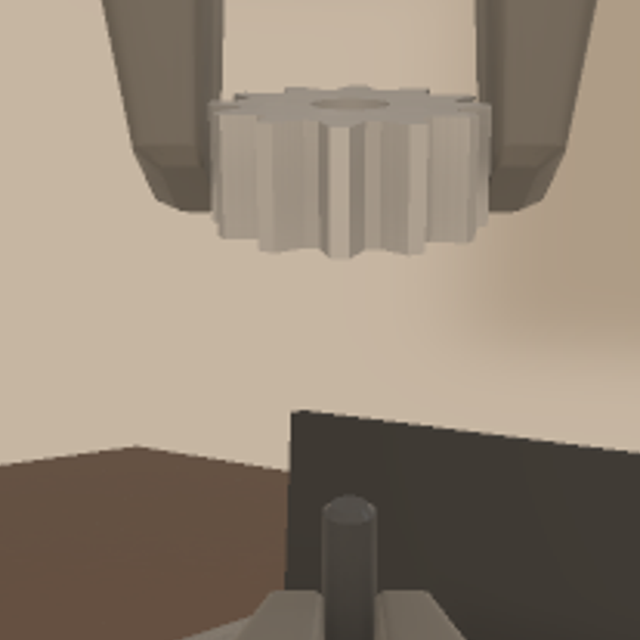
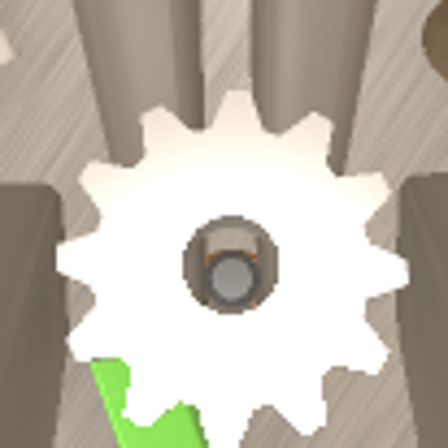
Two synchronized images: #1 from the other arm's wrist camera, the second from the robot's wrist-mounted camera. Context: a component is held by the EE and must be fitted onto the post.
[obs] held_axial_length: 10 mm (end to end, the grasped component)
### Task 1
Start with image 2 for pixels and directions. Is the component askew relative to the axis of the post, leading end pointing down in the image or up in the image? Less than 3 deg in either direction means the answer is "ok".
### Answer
ok
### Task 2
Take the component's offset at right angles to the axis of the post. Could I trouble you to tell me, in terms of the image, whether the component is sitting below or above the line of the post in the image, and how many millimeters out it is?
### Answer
Below, 1 mm
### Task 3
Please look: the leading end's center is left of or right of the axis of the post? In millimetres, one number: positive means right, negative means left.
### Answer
0
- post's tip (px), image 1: (349, 504)
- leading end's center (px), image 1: (349, 222)
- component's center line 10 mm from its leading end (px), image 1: (349, 108)
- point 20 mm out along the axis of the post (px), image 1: (349, 304)
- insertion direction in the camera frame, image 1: [0.00, 0.94, 0.35]
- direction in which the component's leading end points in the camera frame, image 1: [0.00, 0.94, 0.35]
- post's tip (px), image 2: (231, 278)
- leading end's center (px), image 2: (231, 274)
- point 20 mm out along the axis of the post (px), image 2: (231, 264)
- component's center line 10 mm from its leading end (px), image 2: (231, 265)
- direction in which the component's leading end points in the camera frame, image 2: [0.00, 0.30, 0.95]
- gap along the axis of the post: 27 mm
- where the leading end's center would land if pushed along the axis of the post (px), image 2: (231, 292)
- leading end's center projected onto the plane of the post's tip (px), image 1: (349, 498)
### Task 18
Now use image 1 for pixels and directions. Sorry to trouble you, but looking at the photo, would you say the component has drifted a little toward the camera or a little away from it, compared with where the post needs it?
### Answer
away
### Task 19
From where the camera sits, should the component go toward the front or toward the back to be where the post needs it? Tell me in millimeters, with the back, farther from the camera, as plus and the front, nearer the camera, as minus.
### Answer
-1 mm
